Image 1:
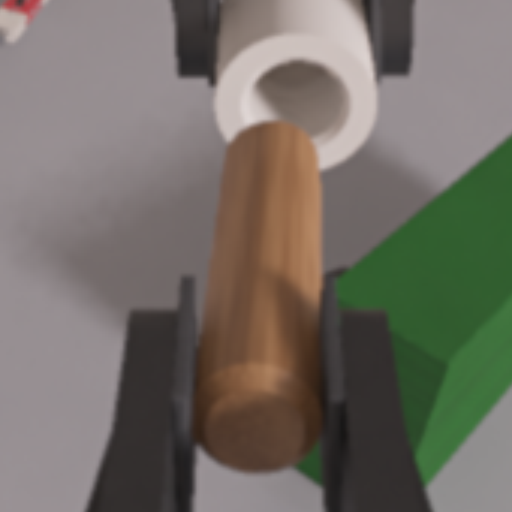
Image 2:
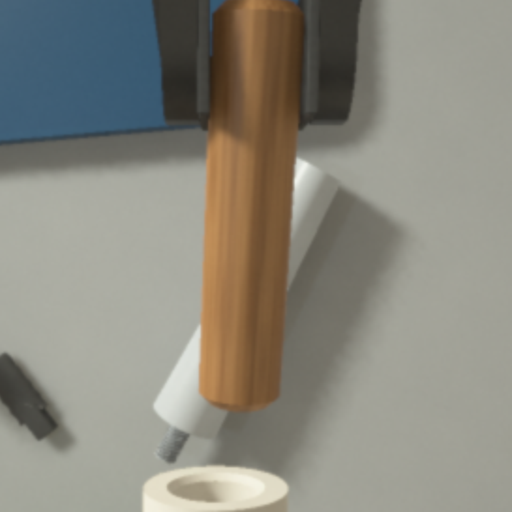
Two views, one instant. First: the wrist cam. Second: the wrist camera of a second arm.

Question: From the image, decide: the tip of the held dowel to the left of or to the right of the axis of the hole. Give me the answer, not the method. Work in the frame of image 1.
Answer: left
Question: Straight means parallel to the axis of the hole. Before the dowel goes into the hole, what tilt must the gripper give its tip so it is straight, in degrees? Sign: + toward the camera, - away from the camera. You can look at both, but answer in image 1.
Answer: +7°
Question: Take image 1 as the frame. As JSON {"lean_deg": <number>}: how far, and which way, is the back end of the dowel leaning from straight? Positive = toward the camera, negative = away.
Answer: {"lean_deg": 7}
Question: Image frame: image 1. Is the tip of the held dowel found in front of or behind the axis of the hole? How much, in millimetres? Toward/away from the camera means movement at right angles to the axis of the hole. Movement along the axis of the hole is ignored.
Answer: 0 mm
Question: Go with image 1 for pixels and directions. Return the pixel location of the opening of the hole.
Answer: (296, 105)
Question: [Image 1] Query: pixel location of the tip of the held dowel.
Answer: (272, 157)
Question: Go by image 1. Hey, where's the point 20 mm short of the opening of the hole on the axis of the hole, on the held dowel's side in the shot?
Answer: (300, 187)
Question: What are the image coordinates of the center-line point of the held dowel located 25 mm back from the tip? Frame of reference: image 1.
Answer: (265, 257)
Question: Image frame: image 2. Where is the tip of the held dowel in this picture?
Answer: (238, 402)
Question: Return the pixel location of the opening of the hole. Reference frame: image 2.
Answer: (215, 486)
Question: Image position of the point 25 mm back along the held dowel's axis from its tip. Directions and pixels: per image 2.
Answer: (247, 236)
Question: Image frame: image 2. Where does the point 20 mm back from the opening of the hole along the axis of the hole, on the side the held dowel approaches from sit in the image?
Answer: (215, 359)
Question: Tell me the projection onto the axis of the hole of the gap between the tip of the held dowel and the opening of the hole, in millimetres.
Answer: 13
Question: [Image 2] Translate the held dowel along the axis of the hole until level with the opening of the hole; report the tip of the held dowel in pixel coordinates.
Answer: (238, 486)
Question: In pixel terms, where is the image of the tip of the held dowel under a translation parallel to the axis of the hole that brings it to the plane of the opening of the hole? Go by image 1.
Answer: (270, 104)
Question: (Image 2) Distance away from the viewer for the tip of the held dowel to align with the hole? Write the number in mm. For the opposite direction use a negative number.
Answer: 0
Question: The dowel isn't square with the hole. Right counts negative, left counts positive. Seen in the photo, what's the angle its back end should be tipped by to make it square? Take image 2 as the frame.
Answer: 2°
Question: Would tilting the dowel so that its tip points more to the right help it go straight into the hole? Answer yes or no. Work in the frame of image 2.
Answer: yes
